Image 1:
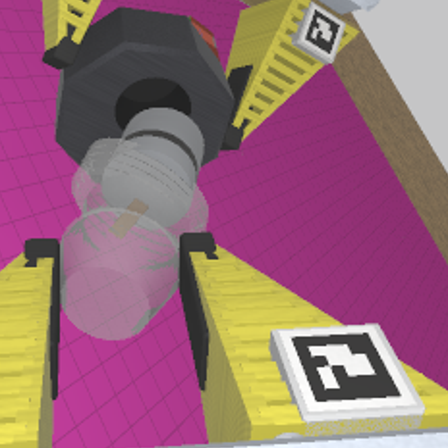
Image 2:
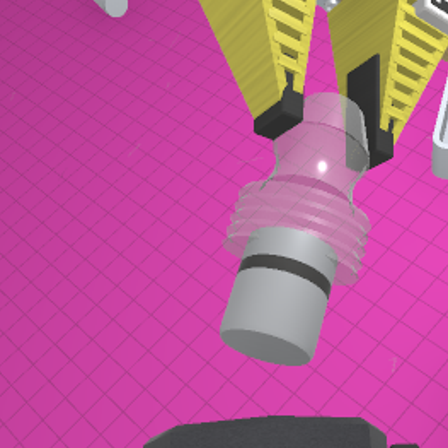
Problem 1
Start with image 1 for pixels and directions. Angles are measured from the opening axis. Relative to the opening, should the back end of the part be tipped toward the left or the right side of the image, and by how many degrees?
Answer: Toward the right side, 14 degrees
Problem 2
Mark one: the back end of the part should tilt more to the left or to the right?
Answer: right
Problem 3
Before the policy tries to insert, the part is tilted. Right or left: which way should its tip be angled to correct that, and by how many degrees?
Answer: Left, 14 degrees
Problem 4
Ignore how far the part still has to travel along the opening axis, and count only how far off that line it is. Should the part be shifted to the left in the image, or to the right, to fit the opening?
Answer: It should be shifted to the left.
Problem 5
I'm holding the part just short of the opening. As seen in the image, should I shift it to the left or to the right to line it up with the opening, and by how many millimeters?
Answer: To the left, 2 mm
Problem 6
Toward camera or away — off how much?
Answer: 1 mm toward the camera.
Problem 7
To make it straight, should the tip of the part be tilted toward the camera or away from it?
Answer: The tip should be tilted 11° toward the camera.
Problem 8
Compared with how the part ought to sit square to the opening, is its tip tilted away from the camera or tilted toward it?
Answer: Away from the camera
